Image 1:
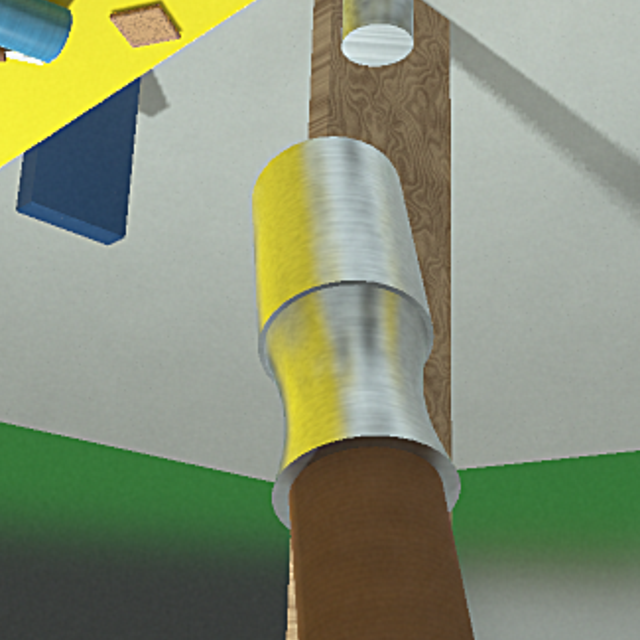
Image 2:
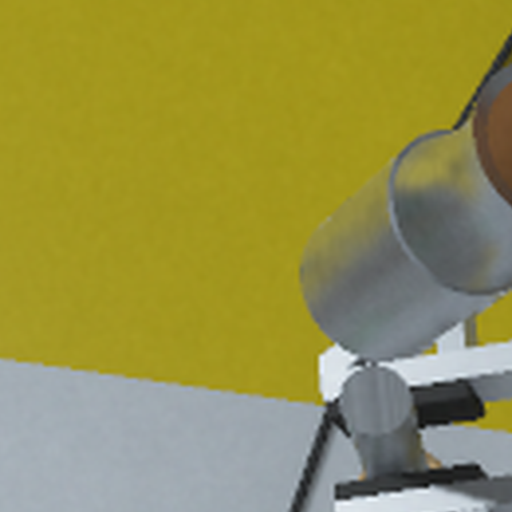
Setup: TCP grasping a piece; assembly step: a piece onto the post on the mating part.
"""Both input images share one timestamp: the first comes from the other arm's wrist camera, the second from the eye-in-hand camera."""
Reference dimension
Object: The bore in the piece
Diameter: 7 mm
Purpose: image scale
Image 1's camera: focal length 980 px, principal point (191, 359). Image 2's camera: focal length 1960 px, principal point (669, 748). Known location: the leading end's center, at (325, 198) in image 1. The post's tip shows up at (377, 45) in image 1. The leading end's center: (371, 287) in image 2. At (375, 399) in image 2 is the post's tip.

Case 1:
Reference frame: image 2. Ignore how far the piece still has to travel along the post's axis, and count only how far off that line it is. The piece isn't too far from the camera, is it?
Yes, it is.
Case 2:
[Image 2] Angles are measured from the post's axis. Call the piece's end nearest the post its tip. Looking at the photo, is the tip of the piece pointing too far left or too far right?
It's pointing too far left.
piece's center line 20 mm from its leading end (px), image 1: (348, 368)
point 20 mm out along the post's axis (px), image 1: (373, 248)
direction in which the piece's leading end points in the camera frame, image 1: [0.02, -0.72, 0.70]
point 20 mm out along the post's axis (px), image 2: (352, 328)
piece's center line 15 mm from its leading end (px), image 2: (450, 225)
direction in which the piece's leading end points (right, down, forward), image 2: [-0.52, 0.11, 0.85]
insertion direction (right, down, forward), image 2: [-0.06, 0.11, 0.99]
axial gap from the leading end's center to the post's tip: 16 mm
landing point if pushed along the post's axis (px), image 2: (388, 349)
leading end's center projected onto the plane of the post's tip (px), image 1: (331, 31)
